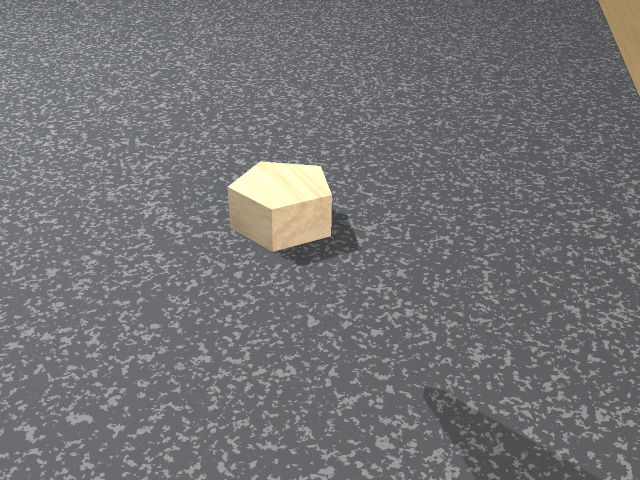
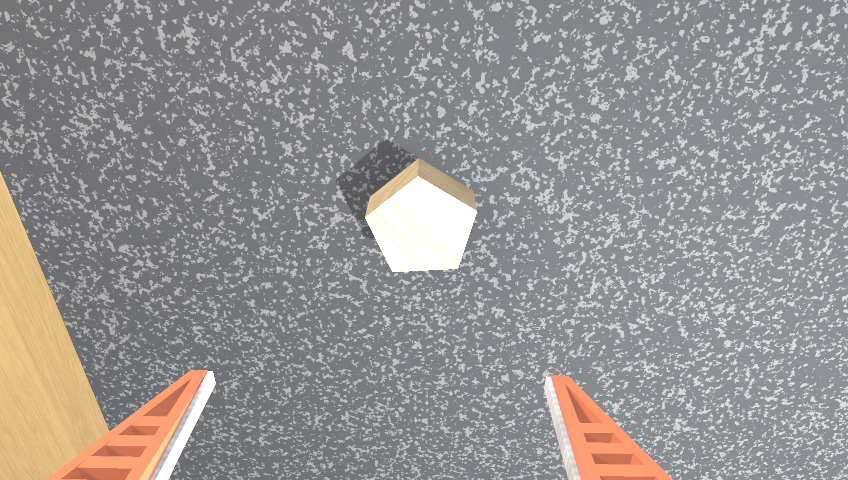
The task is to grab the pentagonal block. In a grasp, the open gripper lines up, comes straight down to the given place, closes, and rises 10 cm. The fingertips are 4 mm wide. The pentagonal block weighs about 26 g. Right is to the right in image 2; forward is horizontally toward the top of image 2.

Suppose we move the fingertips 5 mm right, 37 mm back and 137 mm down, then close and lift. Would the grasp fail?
No

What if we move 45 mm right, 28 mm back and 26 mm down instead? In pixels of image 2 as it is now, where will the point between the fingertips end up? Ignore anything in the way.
(538, 388)

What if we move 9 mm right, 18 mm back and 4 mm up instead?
(419, 446)
